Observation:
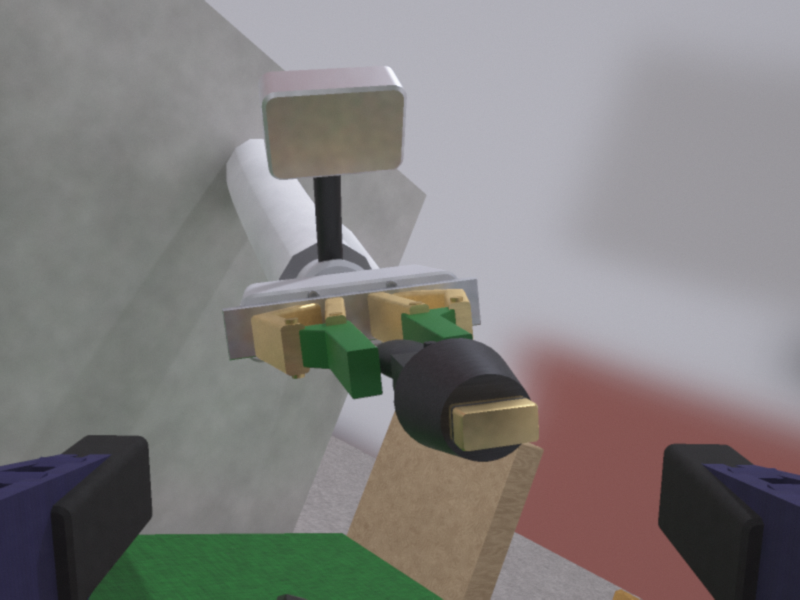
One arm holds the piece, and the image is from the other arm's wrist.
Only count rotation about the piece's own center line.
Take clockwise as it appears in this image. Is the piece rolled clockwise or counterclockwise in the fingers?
Clockwise
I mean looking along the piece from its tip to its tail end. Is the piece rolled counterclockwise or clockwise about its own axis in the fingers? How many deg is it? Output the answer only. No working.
3° clockwise
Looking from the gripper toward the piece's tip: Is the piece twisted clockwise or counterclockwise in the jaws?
Counterclockwise
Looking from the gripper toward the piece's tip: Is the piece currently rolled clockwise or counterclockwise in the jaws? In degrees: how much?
3° counterclockwise
